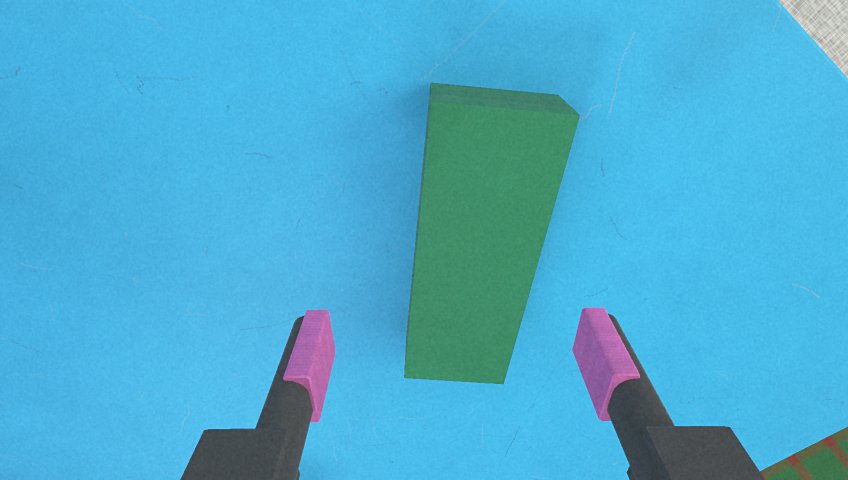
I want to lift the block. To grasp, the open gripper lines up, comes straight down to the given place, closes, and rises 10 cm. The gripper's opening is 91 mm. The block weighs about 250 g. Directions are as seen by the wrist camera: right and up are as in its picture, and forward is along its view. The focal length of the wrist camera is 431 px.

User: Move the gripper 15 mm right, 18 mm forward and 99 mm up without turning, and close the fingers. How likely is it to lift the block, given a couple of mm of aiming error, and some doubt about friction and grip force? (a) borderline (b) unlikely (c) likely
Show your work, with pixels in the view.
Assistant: Open fingertips: [376, 84] and [596, 82]
Their height above the table: 9 mm
Way in: clear.
The fingers overlap it by 23 mm from their tips.
Width at the pads: 56 mm
Once gripped, the pads press on it head-on.
Weight: about 250 g
Center of mass: [471, 253], 76 mm horizontally from the middle of where it's gripped
The pads can hold that.
Answer: c
